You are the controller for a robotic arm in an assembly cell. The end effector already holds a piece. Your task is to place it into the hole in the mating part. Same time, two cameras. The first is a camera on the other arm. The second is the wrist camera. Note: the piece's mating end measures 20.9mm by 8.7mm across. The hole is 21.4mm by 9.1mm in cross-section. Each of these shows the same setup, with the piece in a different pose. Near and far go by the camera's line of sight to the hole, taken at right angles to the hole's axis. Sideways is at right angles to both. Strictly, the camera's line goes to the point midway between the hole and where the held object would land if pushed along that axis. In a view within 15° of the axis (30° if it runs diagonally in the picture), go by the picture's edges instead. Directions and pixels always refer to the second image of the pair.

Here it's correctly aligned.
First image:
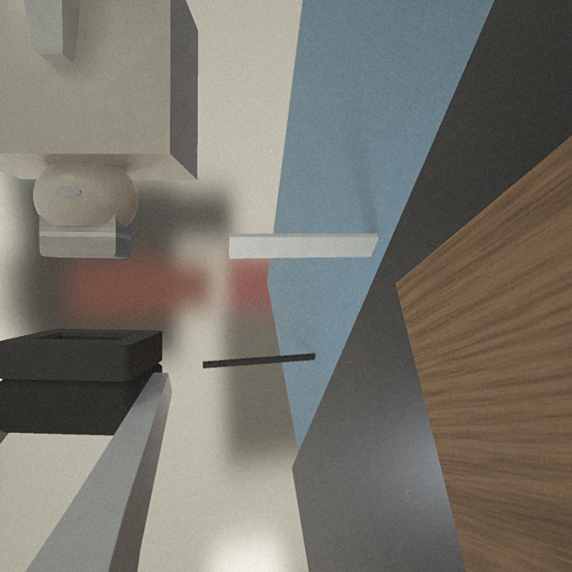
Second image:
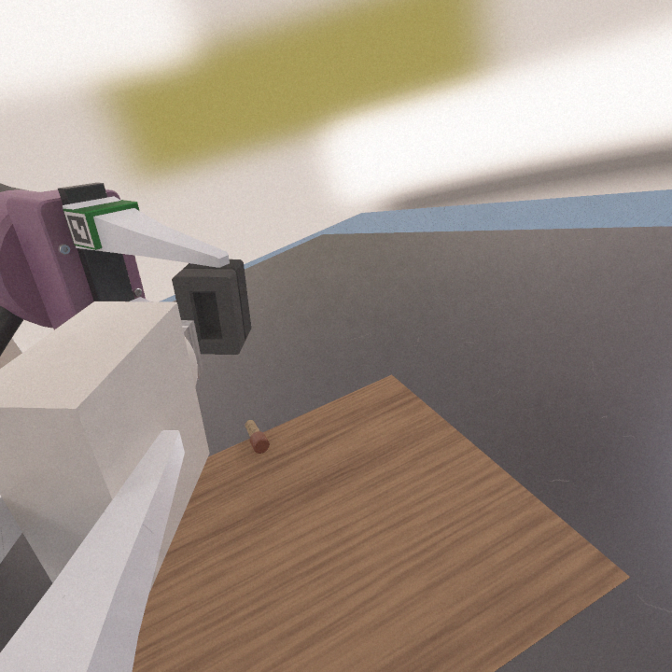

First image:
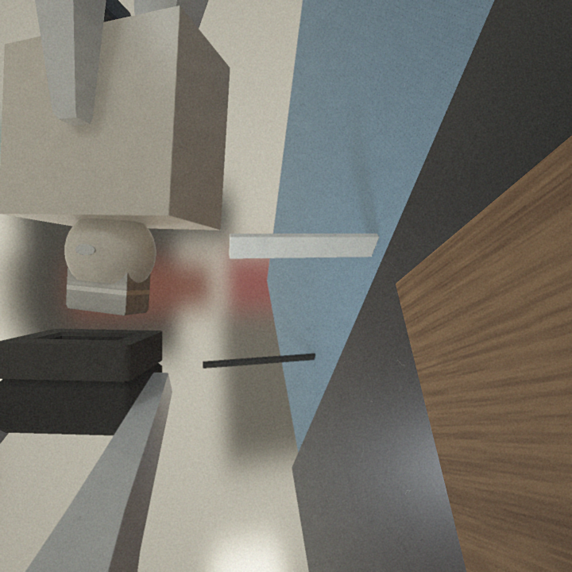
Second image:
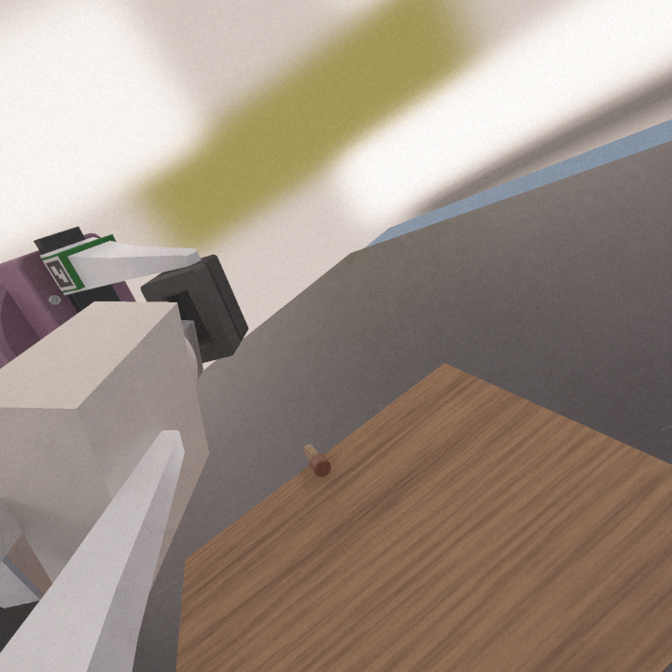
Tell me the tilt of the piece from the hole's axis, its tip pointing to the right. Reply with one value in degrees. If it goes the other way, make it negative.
-3
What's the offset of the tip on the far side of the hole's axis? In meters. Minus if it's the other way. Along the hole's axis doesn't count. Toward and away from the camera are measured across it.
0.0032
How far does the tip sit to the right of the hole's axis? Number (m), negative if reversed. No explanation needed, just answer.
0.0051
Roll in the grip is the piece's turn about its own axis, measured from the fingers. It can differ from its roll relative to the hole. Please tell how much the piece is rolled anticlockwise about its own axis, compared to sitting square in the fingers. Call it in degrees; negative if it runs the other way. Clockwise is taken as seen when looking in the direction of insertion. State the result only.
0
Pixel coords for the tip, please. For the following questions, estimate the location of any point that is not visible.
[187, 344]

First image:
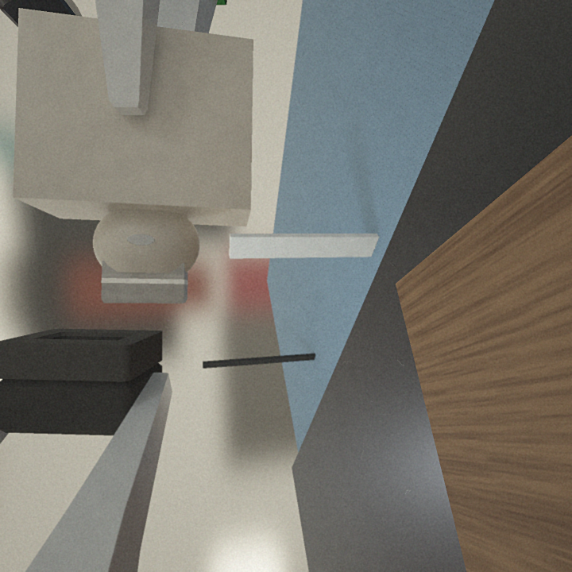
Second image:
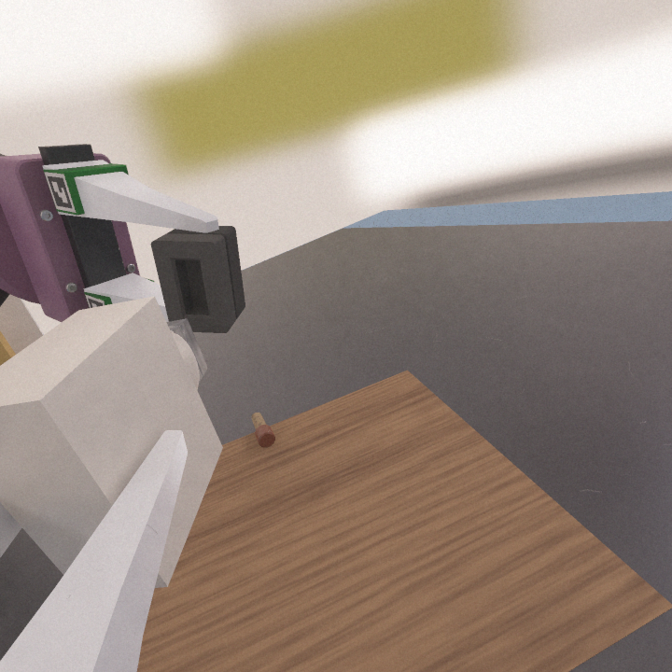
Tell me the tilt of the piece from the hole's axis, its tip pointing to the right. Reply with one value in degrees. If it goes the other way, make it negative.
-2
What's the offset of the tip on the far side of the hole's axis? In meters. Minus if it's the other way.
0.0128
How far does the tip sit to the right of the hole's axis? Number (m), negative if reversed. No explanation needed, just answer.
0.0120
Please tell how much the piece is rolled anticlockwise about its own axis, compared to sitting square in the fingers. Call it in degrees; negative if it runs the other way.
11
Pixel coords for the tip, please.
[187, 344]
